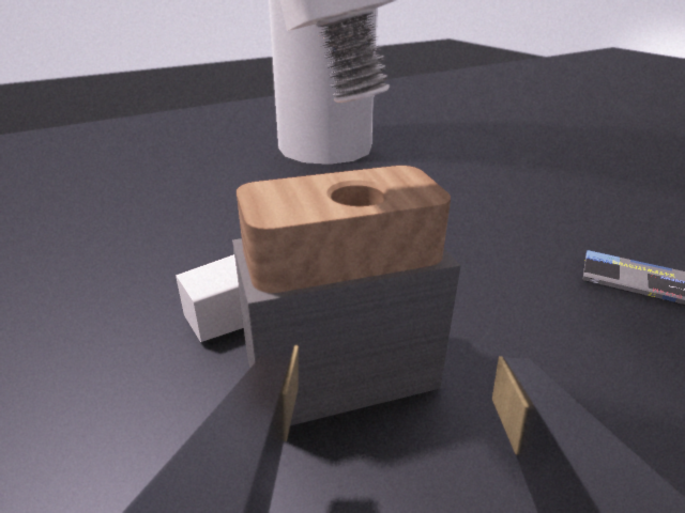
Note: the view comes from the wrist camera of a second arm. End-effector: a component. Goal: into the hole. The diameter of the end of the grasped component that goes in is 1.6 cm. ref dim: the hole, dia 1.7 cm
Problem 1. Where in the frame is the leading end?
x=361, y=95
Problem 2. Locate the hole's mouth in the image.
x=358, y=192
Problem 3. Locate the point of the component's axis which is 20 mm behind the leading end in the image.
x=345, y=16
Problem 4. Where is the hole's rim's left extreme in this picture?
x=330, y=191
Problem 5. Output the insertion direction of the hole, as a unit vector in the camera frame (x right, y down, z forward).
[-0.01, 0.85, 0.53]
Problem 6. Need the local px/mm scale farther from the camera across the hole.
1.4
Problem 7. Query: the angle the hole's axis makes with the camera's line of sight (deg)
65°
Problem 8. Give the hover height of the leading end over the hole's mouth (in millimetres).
30.0 mm
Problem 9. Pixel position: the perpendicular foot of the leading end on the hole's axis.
x=360, y=93
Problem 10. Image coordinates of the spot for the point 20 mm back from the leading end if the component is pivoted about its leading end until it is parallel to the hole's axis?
x=364, y=14
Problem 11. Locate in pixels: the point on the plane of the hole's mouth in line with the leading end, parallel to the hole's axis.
x=358, y=195
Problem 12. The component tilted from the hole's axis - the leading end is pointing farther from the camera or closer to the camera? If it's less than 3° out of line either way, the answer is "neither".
closer
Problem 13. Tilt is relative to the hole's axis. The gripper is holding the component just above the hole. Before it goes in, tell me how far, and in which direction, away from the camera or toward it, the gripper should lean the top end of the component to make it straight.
7 degrees, toward the camera
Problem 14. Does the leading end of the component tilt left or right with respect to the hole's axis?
right
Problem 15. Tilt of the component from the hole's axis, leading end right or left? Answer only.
right
